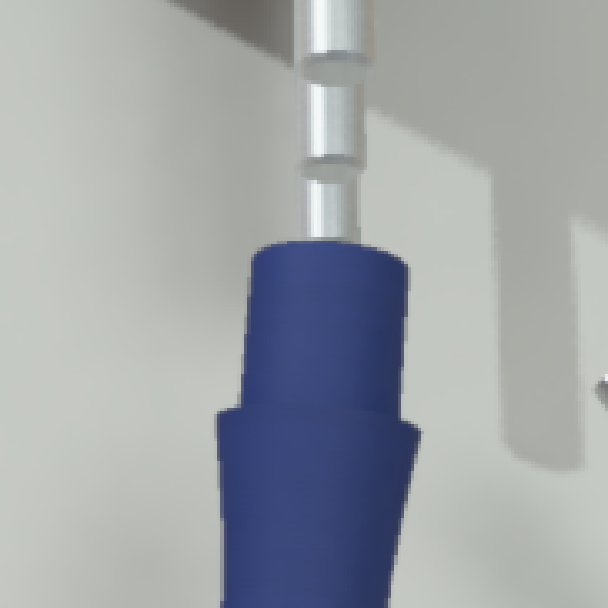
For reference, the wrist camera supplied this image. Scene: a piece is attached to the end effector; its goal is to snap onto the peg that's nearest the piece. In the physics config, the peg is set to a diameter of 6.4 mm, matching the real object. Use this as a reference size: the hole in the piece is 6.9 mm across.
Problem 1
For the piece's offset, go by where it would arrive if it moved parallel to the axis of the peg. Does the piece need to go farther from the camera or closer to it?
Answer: Farther from the camera, by 1.4 mm.

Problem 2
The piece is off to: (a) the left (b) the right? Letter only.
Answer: a

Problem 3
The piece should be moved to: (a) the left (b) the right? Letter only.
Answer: b

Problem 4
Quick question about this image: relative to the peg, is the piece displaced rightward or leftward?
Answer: It's displaced leftward.

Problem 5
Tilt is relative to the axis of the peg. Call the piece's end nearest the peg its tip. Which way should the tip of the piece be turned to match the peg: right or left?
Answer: Left

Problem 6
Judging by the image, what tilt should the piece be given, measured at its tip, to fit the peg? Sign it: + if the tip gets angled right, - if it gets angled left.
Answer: -5°

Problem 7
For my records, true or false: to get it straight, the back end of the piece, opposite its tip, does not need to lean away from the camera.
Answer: True

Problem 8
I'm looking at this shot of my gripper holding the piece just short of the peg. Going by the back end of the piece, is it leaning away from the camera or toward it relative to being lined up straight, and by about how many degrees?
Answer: Away from the camera, 3°

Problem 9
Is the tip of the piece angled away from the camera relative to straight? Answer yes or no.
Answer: no
